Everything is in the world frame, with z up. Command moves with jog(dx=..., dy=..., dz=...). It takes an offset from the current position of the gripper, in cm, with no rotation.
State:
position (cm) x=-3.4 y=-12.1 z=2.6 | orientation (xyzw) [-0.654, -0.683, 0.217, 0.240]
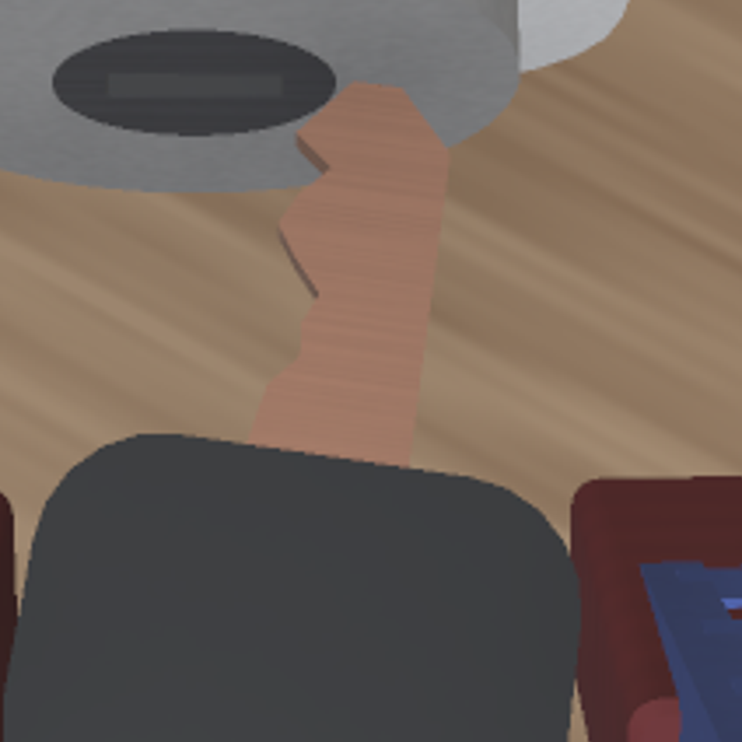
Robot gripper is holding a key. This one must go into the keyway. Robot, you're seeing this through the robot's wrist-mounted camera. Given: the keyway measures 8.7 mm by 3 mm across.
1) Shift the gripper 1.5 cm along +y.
jog(dx=0.0, dy=1.5, dz=0.0)
